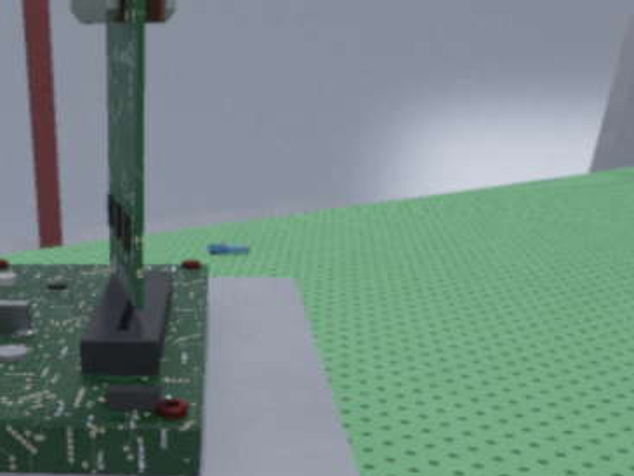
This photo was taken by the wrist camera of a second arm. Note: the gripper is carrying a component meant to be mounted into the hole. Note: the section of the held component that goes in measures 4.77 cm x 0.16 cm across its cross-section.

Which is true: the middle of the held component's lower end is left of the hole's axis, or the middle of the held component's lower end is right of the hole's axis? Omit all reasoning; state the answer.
left
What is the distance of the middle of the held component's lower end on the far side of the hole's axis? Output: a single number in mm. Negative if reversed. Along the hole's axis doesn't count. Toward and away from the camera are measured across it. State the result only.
+5.4
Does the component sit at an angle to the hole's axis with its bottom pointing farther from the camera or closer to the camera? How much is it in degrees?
0.0 degrees
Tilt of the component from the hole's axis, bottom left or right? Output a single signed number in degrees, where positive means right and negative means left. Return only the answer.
-0.6
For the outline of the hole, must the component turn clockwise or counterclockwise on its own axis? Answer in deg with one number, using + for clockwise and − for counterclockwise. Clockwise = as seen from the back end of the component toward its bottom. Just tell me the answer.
+13.0
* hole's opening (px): (132, 300)
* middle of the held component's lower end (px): (124, 284)
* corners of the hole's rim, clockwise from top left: (136, 276), (145, 276), (127, 330), (116, 330)
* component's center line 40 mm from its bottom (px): (123, 81)
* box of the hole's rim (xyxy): [116, 276, 145, 330]
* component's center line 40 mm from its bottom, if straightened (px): (121, 81)
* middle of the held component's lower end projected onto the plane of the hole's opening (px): (124, 295)
